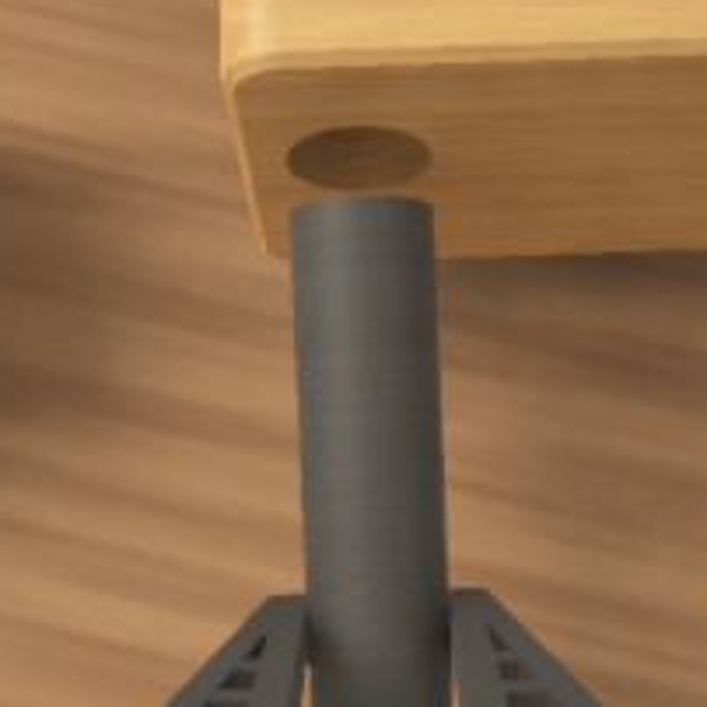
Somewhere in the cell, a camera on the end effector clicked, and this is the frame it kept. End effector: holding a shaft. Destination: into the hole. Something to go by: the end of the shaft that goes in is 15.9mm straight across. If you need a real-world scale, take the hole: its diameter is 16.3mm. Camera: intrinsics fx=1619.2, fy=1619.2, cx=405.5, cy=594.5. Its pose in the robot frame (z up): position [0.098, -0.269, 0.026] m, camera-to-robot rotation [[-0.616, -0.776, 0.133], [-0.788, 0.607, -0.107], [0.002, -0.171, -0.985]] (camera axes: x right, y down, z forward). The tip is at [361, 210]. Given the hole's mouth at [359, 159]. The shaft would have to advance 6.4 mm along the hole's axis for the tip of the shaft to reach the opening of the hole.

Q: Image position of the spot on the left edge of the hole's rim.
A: [285, 162]
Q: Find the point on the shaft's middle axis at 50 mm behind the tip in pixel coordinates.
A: [380, 666]
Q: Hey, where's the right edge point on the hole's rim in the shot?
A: [432, 157]
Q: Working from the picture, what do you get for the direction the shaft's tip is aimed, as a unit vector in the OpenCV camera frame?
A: [-0.04, -1.00, -0.04]
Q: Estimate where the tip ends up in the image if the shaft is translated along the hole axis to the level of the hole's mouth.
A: [359, 155]
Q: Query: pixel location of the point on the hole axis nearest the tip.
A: [361, 214]
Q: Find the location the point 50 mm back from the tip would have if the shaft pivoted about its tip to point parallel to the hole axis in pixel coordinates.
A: [376, 664]
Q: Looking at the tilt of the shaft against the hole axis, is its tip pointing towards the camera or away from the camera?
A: towards
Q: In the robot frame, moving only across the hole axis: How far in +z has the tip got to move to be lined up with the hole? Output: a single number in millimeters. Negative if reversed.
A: -1
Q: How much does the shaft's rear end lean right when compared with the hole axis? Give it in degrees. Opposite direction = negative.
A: 0
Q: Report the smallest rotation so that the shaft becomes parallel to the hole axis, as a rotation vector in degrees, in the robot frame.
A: [7, 10, 0]
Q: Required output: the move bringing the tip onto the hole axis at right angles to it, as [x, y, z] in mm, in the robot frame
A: [0.0, 0.0, -1.0]
